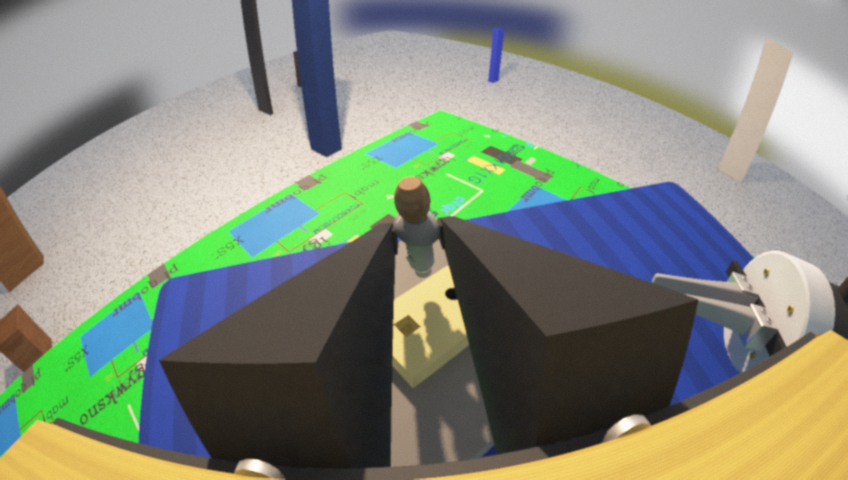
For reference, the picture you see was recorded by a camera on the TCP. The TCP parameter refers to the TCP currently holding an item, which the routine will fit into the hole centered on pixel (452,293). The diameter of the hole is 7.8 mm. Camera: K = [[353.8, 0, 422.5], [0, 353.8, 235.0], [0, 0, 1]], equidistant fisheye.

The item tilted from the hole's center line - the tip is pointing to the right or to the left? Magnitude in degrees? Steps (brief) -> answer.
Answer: Tip at (423, 271)
50 mm back along its center line: (409, 183)
If it were straight, that would be at (426, 177)
The difference has a component of 15.9 px to the left
At about 2.84 px/mm, that's 15.9 / 2.84 = 5.6 mm
Its upper end leans asin(5.6 / 50) = 6° that way, so its tip points to the right
Final answer: 6° right

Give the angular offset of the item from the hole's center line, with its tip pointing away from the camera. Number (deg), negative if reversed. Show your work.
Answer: Tip at (423, 271)
50 mm back along its center line: (409, 183)
If it were straight, that would be at (426, 177)
The difference has a component of 6.0 px nearer to the camera
At about 1.6 px/mm, that's 6.0 / 1.6 = 3.8 mm
Its upper end leans asin(3.8 / 50) = 4° that way, so its tip points further from the camera
Final answer: 4

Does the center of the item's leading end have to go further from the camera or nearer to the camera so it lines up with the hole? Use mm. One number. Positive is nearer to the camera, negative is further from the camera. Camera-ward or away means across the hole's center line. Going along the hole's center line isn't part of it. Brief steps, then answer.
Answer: Tip at (423, 271), hole at (452, 293)
Gap along the axis ≈ 11.0 mm
Pushed straight in, it lands at (422, 287)
Its miss has a component of 4.3 px further from the camera
Scale that way ≈ 1.66 px/mm
Offset = 4.3 / 1.66 = 2.6 mm
Final answer: 2.6

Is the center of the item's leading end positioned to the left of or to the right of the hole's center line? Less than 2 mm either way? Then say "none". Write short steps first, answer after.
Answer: Tip at (423, 271), hole at (452, 293)
Gap along the axis ≈ 11.0 mm
Pushed straight in, it lands at (422, 287)
Its miss has a component of 30.5 px to the left
Scale that way ≈ 2.13 px/mm
Offset = 30.5 / 2.13 = 14.3 mm
Final answer: left
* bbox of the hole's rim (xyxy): [444, 287, 461, 300]
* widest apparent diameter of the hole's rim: 17 px
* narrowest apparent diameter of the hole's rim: 13 px
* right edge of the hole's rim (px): (461, 294)
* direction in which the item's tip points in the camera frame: [0.10, 0.69, 0.72]
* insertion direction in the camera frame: [-0.02, 0.73, 0.68]
